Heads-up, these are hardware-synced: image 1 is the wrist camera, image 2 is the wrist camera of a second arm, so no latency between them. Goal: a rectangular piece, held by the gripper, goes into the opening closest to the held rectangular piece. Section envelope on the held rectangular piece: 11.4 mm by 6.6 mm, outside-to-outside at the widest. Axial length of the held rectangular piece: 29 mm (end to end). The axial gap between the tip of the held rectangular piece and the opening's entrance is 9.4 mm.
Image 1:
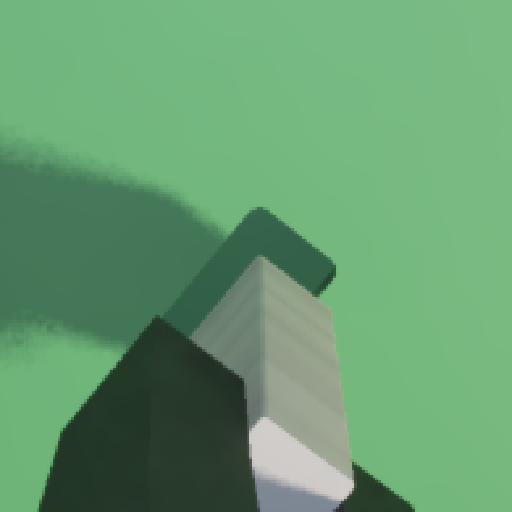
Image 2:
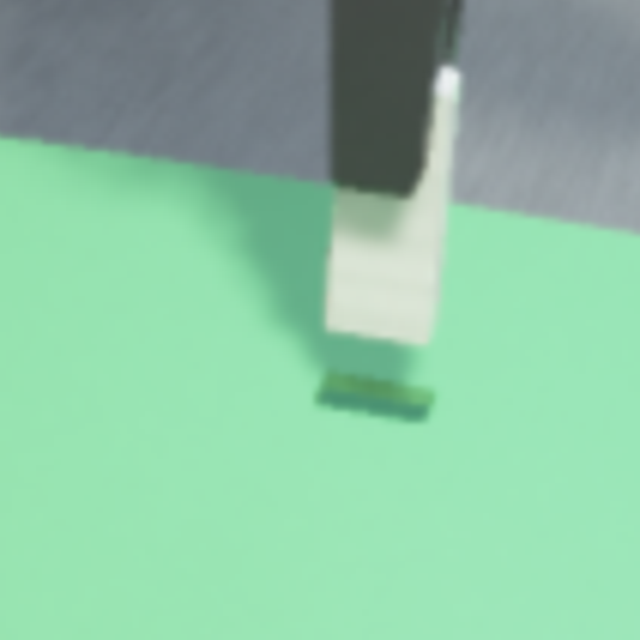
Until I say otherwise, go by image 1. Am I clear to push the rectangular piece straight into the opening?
Yes. It's lined up and straight, so push it straight in.
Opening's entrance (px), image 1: (245, 301)
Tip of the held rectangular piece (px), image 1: (244, 343)
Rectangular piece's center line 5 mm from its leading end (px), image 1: (244, 368)
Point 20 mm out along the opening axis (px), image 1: (245, 399)
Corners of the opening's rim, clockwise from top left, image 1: (257, 201), (342, 268), (233, 396), (149, 333)
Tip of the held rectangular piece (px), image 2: (381, 322)
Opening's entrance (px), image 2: (374, 397)
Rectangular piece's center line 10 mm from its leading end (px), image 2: (388, 241)
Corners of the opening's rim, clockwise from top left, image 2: (325, 370), (438, 390), (425, 425), (310, 405)
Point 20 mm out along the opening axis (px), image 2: (388, 236)
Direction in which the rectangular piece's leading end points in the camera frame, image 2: [0.00, 0.77, 0.63]
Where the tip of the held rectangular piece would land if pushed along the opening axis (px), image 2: (375, 397)
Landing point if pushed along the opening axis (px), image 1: (244, 300)
